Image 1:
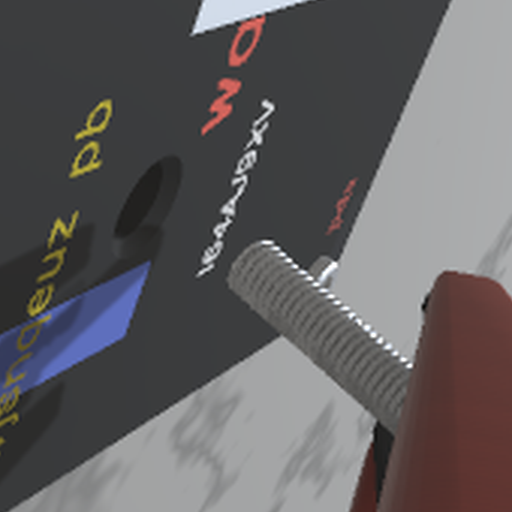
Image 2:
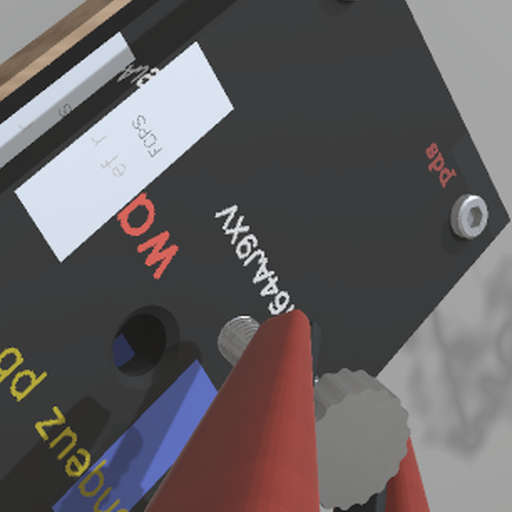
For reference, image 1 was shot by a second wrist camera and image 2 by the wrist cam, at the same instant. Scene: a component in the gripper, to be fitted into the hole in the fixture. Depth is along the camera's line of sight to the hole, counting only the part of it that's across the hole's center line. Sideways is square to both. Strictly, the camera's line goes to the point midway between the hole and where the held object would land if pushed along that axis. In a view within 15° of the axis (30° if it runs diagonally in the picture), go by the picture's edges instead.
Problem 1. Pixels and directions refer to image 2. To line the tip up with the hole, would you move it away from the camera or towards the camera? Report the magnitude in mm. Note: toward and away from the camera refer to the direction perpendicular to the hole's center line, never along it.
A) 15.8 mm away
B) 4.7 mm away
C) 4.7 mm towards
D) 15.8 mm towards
C
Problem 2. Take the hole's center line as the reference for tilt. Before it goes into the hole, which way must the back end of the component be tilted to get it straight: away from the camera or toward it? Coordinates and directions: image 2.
The back end must be tilted 6° away from the camera.
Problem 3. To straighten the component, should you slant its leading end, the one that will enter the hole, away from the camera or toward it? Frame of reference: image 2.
toward
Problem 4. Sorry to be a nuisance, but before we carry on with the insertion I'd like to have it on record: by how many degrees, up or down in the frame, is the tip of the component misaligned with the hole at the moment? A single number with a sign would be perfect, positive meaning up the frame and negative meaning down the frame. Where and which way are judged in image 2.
+14°
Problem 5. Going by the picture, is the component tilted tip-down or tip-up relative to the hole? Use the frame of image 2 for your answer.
tip-up
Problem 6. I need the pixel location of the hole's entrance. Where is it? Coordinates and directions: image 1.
(147, 207)
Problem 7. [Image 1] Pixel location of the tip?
(249, 264)
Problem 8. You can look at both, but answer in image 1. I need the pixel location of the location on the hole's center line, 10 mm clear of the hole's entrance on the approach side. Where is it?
(283, 289)
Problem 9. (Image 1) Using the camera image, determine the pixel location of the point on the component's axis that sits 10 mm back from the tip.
(357, 359)
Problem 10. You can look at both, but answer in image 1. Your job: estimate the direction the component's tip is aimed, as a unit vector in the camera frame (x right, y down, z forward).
[-0.65, -0.64, 0.41]
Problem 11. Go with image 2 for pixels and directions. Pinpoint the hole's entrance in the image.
(145, 346)
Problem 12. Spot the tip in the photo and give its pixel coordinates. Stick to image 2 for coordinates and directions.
(237, 336)
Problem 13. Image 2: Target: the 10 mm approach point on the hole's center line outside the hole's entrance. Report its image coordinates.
(213, 370)
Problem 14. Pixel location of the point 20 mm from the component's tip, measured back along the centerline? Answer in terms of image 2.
(349, 442)
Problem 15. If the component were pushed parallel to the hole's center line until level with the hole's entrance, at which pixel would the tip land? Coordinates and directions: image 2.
(200, 324)
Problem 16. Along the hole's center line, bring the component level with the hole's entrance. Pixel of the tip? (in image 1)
(178, 221)
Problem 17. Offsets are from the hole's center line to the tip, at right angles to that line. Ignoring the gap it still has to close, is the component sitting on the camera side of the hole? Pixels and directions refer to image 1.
No
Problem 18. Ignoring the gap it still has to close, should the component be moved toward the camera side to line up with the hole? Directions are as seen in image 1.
Yes
